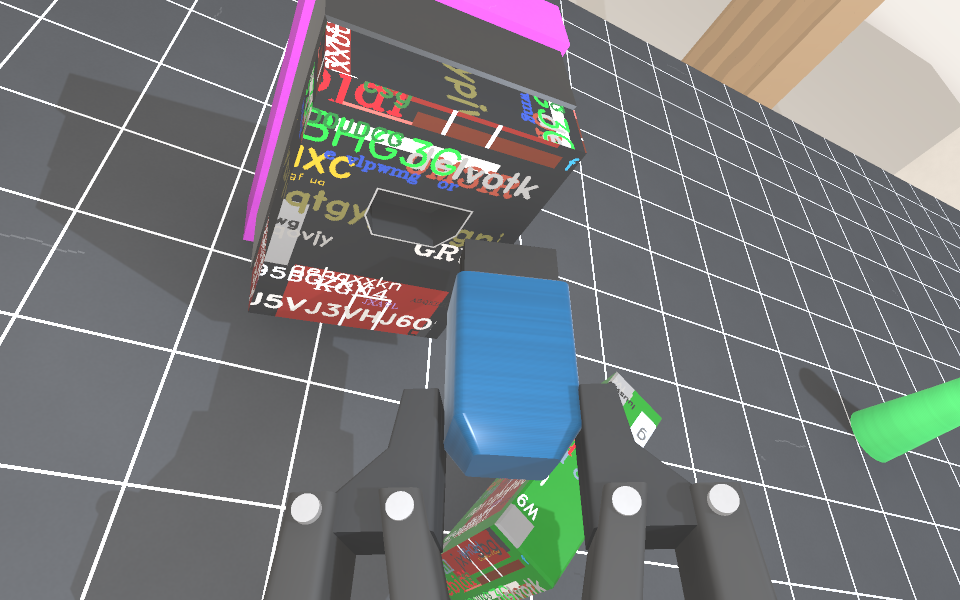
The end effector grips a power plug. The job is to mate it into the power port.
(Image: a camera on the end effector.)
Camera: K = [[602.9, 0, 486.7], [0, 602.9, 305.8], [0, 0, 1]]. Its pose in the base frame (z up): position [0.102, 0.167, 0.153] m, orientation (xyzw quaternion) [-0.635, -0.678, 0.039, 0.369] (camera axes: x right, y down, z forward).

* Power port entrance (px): [414, 221]
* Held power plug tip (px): [504, 261]
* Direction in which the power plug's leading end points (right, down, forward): [-0.01, -0.83, 0.56]
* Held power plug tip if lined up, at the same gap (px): [416, 247]
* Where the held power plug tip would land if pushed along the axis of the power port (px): [500, 236]
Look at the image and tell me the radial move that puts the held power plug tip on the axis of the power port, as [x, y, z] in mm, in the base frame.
[0.9, -20.6, -1.6]
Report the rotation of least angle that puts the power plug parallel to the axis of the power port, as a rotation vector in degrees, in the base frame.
[0, -1, 6]
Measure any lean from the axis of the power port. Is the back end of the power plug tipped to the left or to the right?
left
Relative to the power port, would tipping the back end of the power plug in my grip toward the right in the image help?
Yes
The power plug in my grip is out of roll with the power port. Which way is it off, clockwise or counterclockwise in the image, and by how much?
Counterclockwise, by 16°.
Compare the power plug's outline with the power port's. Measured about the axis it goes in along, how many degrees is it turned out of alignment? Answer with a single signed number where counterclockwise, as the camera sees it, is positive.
+16 degrees
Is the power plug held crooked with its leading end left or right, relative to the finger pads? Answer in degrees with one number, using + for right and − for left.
0
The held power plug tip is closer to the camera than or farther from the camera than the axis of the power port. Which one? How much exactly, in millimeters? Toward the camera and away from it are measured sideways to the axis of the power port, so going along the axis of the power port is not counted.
9 mm farther
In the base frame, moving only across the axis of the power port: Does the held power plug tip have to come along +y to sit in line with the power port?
No
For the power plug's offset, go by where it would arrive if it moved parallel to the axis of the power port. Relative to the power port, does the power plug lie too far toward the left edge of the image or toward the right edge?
It lies too far toward the right edge.
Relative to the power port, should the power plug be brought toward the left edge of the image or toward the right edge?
It should be brought toward the left edge.
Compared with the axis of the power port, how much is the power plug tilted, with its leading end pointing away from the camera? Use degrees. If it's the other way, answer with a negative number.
2
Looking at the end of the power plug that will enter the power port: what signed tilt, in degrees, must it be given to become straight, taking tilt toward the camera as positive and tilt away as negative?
2°
